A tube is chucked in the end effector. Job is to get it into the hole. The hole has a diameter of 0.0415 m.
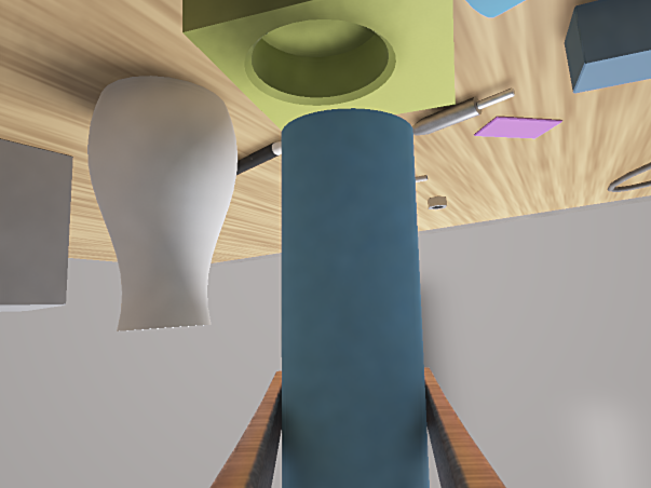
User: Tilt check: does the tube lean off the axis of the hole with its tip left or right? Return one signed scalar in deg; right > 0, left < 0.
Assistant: 2.7

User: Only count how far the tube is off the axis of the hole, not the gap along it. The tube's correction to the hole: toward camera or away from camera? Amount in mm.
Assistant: Toward camera, 4 mm.

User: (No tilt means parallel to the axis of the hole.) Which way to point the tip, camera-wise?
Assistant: Away from the camera.

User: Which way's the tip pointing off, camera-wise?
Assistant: Toward the camera.

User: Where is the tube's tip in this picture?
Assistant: (347, 136)

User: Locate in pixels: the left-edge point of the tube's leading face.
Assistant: (281, 137)

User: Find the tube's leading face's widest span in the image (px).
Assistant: 132 px

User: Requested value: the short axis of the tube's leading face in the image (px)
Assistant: 48 px

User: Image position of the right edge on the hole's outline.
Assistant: (388, 65)

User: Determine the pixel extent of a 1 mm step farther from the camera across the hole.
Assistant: 1.8

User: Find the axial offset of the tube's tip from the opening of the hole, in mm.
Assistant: 20 mm

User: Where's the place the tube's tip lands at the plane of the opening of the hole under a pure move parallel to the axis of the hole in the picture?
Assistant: (342, 75)
